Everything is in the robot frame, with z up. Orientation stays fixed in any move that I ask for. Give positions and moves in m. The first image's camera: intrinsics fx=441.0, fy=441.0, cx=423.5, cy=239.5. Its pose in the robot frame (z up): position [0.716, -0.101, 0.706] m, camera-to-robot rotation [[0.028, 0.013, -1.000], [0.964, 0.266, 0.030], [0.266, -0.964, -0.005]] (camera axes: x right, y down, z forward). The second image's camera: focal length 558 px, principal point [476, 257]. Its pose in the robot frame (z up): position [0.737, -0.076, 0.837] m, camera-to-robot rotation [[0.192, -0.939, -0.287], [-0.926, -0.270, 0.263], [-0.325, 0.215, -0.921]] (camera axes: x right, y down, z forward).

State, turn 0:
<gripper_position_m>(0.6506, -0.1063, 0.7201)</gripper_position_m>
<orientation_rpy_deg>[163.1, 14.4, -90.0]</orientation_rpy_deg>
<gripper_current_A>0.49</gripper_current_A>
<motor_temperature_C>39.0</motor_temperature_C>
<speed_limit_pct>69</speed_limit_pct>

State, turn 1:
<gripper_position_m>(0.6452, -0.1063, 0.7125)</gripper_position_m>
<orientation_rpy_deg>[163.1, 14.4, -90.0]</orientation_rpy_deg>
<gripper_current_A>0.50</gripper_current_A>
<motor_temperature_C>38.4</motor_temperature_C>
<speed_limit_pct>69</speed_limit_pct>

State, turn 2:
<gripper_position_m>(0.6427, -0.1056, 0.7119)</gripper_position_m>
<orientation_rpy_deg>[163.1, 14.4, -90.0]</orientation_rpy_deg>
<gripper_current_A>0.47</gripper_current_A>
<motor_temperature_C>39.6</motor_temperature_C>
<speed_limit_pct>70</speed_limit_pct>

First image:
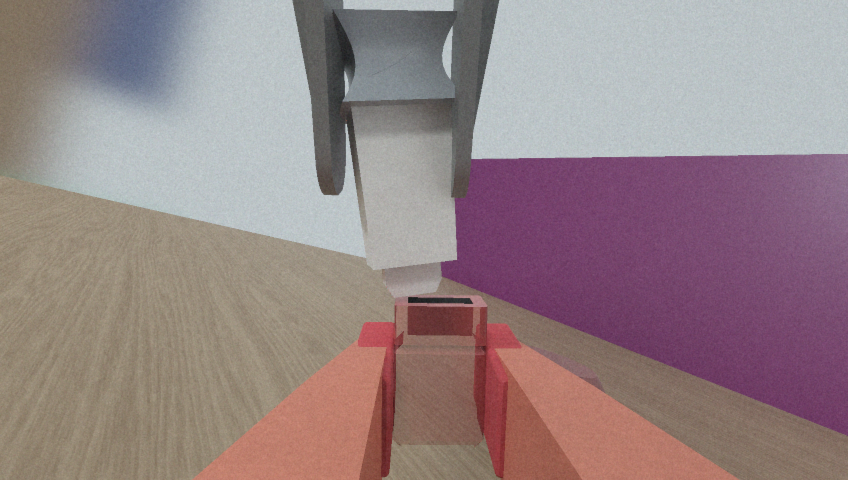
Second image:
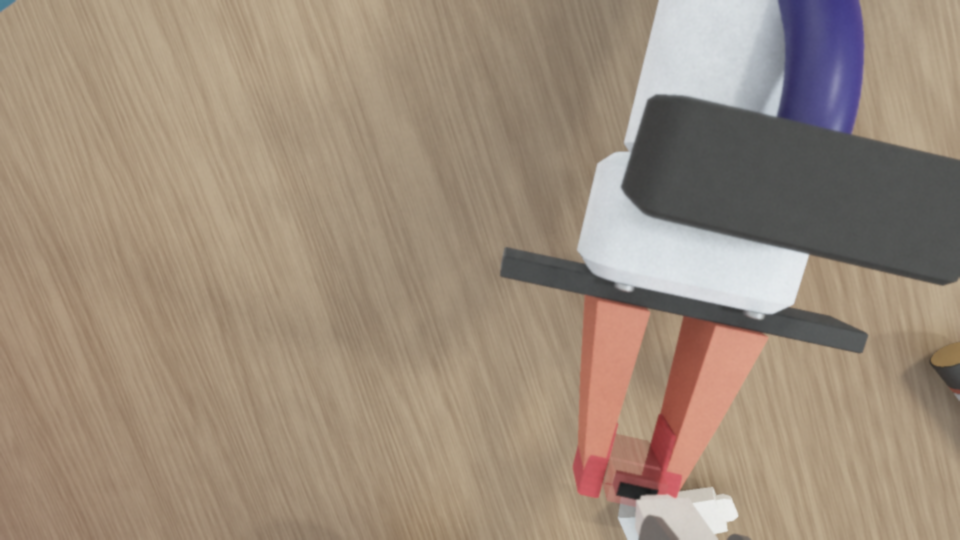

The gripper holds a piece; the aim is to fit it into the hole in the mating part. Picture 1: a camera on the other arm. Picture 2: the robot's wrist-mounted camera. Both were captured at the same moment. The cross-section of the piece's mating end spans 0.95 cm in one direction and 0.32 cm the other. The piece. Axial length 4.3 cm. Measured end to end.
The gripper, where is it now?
(0.6427, -0.1056, 0.7119)

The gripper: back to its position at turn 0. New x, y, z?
(0.6506, -0.1063, 0.7201)

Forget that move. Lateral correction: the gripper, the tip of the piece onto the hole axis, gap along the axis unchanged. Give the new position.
(0.6428, -0.1012, 0.7130)
